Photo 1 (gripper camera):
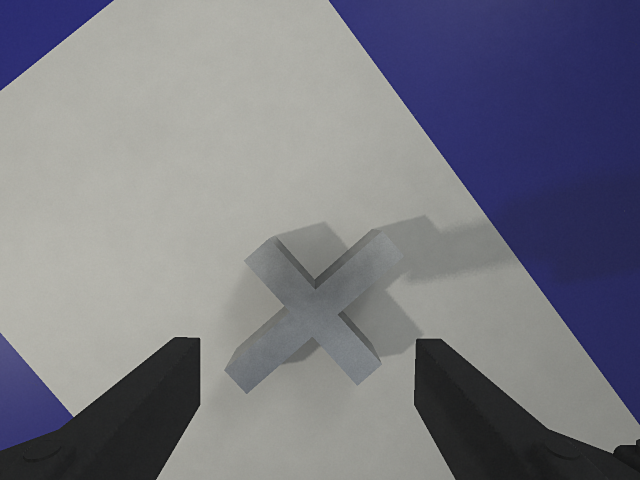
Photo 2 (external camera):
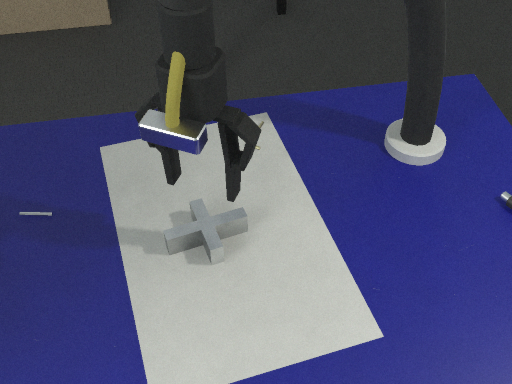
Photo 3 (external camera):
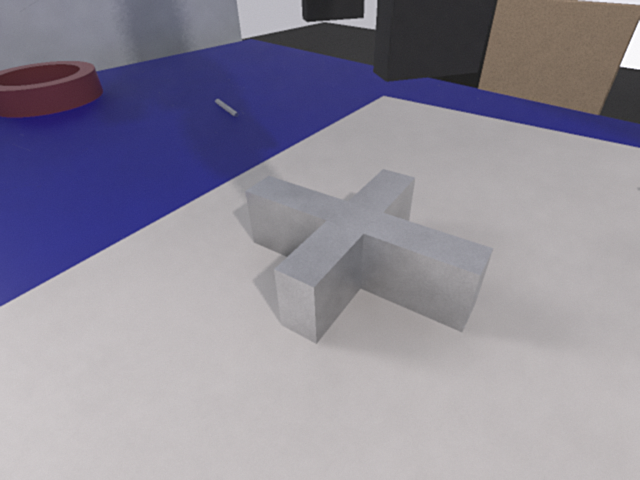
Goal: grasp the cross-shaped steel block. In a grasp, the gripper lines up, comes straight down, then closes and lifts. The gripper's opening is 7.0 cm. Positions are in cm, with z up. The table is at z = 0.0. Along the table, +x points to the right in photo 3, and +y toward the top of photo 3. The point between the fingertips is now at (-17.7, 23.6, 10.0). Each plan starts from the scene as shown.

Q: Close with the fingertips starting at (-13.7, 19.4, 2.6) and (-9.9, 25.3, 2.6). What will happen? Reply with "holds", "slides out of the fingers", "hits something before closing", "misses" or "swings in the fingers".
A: swings in the fingers

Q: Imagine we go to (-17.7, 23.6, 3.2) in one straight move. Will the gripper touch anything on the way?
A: No.

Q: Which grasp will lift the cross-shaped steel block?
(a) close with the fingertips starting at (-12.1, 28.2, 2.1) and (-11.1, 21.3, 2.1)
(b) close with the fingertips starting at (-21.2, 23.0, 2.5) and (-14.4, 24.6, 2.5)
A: (b)

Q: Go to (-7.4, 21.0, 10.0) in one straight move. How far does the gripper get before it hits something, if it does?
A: All the way

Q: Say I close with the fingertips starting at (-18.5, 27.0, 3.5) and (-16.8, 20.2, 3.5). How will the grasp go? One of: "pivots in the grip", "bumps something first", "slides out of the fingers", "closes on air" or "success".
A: closes on air

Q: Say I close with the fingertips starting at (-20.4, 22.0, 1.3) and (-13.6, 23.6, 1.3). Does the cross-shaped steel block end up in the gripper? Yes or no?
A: No

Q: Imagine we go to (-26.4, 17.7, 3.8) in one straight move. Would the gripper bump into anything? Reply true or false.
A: false

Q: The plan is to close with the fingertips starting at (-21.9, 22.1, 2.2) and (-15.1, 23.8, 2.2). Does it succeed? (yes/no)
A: no
